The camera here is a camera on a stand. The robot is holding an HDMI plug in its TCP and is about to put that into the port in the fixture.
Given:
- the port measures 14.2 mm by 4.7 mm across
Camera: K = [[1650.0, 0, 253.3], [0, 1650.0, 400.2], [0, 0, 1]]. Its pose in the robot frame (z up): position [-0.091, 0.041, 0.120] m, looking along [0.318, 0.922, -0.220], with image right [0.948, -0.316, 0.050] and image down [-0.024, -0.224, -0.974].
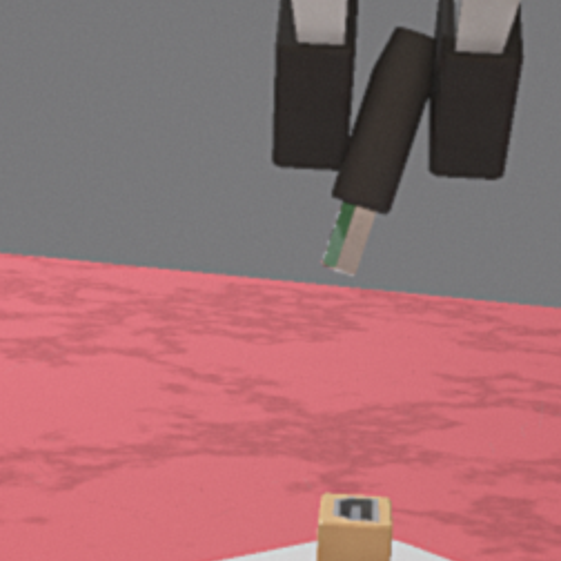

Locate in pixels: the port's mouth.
[356, 508]
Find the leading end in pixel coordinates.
[337, 269]
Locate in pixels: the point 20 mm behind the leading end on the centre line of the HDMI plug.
[384, 127]
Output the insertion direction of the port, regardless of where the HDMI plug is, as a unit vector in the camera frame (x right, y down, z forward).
[-0.05, 0.99, 0.15]
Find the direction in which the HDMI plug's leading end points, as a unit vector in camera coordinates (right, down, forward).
[-0.31, 0.94, 0.12]
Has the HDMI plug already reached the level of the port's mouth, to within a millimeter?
no
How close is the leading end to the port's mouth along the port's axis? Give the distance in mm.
33.8 mm
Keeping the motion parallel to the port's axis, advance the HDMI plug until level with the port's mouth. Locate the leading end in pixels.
[322, 514]
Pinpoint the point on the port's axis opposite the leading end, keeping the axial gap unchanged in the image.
[371, 269]
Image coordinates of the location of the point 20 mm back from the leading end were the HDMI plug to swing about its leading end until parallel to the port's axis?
[346, 119]
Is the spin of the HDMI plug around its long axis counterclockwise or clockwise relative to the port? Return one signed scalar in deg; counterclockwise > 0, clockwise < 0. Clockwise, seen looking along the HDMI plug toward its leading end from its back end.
1
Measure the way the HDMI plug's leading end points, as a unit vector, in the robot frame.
[-0.28, 0.00, -0.96]
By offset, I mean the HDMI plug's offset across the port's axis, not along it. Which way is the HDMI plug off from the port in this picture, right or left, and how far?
Left, 4.7 mm
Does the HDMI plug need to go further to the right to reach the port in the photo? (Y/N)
Y
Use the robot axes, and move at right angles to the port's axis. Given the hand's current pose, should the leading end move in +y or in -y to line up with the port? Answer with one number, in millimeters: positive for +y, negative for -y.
2.7
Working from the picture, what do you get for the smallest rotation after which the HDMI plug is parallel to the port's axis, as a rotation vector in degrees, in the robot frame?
[-4, -15, 1]
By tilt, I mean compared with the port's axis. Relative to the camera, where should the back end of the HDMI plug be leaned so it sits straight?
Toward the camera
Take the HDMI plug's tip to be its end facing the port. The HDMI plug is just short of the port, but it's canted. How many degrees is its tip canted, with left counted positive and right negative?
+15°
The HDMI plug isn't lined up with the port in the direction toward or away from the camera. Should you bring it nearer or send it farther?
Farther
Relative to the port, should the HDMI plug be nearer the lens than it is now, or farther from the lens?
Farther
